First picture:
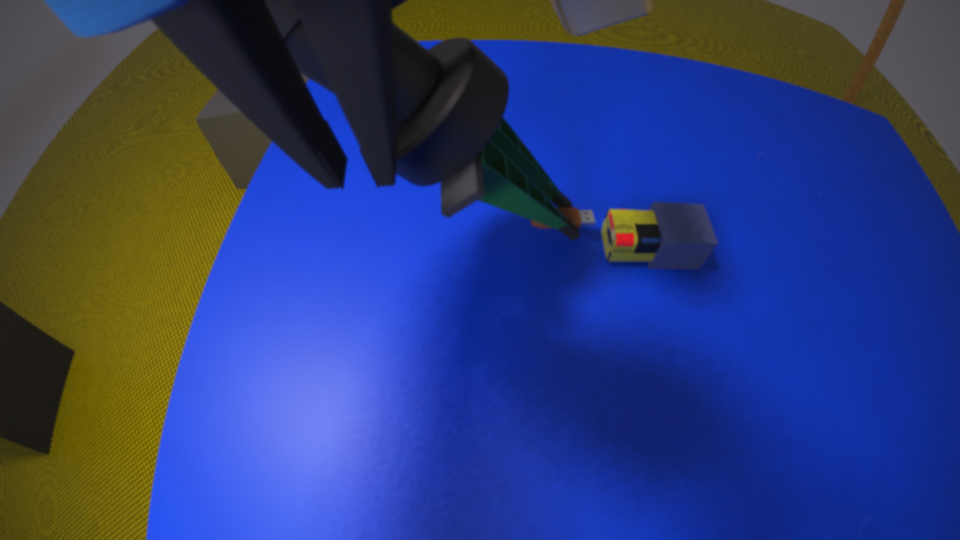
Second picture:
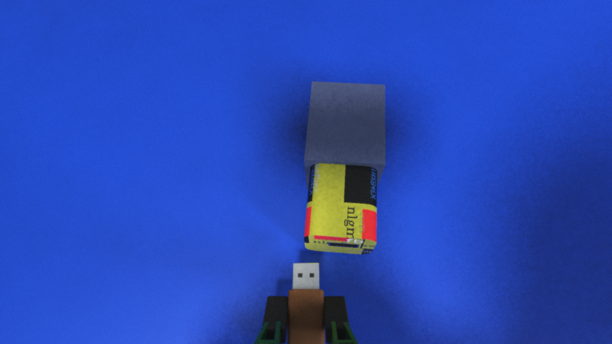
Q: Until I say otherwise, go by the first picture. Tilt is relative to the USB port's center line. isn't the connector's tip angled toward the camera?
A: no
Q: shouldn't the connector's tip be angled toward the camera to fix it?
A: yes
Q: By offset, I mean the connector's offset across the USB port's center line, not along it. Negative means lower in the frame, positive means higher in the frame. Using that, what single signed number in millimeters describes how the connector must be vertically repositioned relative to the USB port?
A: -14.0 mm
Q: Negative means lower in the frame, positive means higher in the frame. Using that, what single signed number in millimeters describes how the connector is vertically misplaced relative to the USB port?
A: +14.0 mm
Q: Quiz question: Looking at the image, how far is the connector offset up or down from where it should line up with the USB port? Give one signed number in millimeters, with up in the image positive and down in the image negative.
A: +14.0 mm
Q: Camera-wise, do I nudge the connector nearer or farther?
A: nearer
